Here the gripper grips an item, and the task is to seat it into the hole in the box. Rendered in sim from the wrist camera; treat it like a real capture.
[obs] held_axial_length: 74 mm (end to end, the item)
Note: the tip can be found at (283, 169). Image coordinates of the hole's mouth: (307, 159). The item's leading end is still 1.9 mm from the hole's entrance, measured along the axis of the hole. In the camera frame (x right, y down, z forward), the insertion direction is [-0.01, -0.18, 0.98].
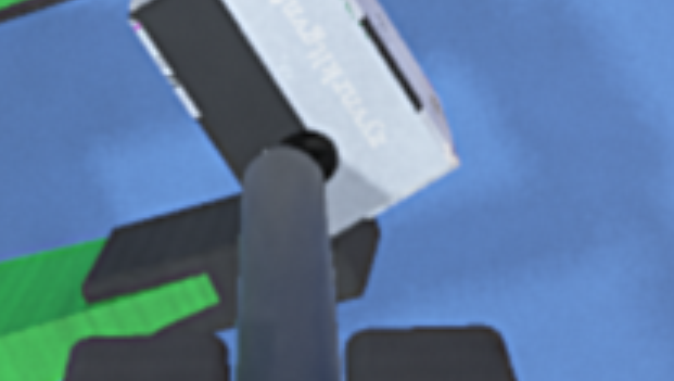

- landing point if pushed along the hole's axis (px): (282, 161)
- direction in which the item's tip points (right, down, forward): [0.00, -0.07, 1.00]
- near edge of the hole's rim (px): (305, 131)
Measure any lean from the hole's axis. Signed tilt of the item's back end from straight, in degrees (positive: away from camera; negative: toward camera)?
-6°
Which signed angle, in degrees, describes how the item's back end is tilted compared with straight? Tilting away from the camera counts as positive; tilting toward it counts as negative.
-6°
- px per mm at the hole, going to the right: 10.4
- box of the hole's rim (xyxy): [278, 131, 336, 186]
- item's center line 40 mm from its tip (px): (287, 344)
